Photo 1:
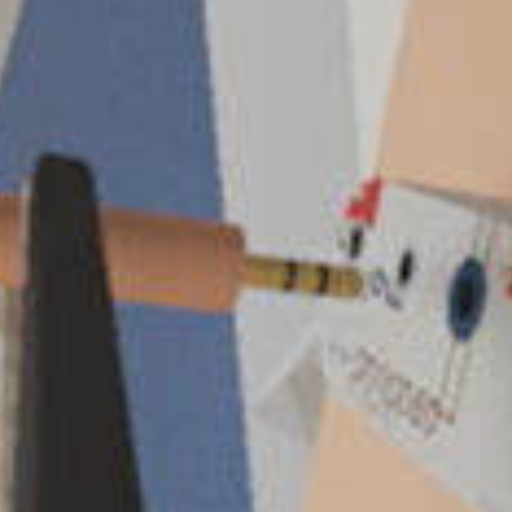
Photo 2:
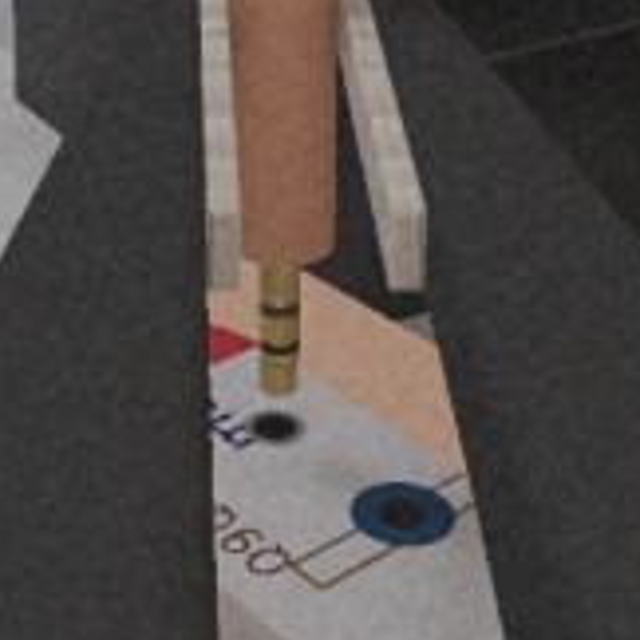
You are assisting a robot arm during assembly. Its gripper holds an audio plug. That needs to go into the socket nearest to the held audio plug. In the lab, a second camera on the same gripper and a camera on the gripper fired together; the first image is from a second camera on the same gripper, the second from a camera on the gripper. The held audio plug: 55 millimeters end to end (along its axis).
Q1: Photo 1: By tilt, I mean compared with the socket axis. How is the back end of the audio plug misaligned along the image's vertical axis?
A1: Tilted down
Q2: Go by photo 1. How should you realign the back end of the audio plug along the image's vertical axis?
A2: Tilt it up
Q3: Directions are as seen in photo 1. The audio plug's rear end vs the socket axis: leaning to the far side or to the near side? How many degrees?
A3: near side, 1°
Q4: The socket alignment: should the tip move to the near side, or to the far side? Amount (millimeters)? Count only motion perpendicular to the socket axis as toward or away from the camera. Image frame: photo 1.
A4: far side, 2.5 mm
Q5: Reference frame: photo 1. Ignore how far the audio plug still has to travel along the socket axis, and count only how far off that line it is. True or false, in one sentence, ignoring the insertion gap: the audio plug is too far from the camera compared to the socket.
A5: False, it is not too far from the camera.
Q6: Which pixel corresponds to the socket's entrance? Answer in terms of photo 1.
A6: [406, 268]
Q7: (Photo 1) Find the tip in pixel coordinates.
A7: [360, 284]
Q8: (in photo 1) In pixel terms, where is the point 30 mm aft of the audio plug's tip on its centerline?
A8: [79, 248]
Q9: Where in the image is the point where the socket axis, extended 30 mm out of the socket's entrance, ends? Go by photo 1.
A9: [132, 224]
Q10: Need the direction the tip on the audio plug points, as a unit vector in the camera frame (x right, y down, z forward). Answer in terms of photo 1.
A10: [0.97, 0.13, 0.19]
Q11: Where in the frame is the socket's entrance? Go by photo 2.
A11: [274, 427]
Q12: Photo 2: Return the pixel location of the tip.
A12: [278, 389]
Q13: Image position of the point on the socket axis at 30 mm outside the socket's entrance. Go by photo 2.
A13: [277, 102]
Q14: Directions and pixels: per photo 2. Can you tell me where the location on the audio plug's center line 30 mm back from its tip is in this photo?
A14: [281, 59]
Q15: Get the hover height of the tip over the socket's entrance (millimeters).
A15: 5.7 mm
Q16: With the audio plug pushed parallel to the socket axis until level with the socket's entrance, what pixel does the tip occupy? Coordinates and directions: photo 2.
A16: [277, 450]
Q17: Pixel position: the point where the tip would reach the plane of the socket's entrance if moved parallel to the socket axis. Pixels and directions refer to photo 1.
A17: [412, 292]
